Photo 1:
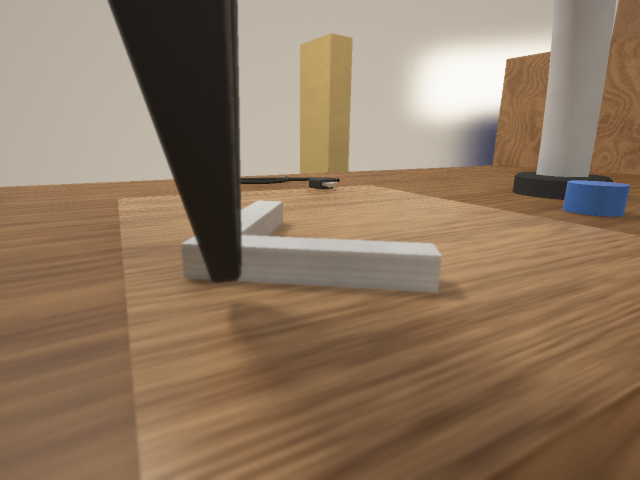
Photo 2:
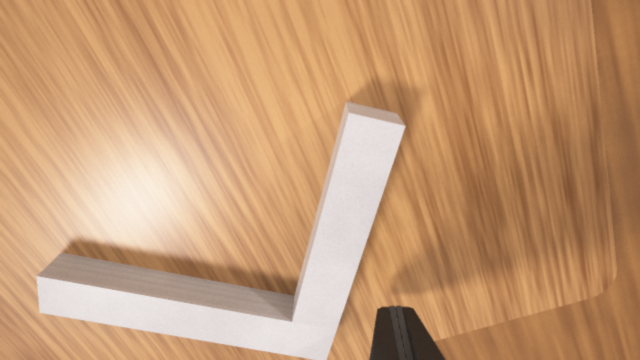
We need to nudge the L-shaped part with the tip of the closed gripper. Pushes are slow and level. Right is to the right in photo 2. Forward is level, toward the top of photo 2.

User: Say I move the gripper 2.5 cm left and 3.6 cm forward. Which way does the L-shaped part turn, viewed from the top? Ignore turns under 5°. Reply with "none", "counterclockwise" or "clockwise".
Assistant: counterclockwise

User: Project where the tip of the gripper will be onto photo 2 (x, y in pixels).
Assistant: (329, 230)

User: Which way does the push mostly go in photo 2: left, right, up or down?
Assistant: up

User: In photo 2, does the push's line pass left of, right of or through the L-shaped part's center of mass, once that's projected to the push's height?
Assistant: Right of it

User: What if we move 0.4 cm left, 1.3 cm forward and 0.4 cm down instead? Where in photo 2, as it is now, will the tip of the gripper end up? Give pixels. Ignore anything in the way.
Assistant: (385, 277)
